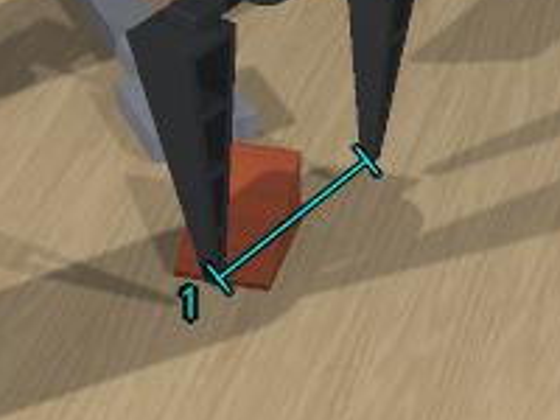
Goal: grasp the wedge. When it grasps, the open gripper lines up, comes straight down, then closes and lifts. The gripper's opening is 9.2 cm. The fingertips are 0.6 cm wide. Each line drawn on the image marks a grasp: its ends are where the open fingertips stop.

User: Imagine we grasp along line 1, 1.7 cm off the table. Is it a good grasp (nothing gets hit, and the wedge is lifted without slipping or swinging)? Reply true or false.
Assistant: false
